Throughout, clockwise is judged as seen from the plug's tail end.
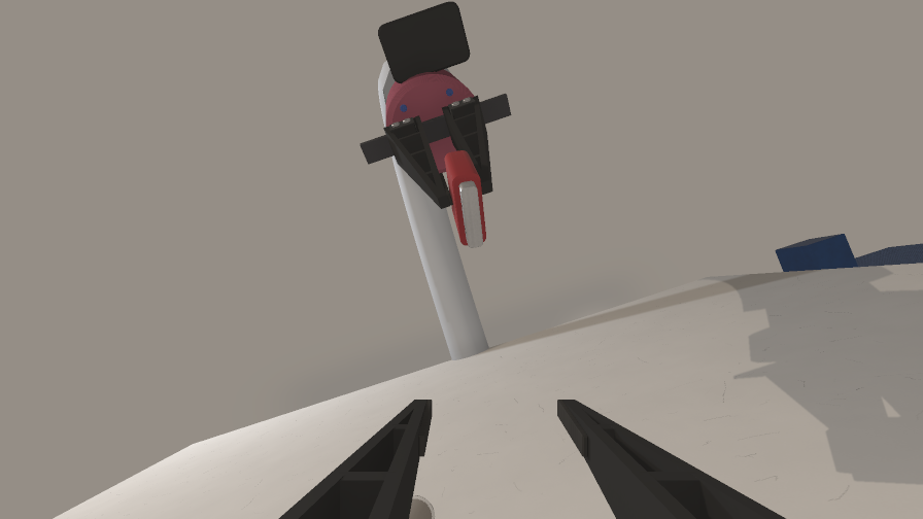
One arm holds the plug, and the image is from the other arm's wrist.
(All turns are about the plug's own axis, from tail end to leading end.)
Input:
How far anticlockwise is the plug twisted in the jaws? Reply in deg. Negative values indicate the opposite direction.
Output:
+9

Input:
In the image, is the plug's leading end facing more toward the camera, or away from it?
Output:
toward

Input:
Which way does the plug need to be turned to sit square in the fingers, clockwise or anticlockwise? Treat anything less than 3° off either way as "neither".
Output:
clockwise
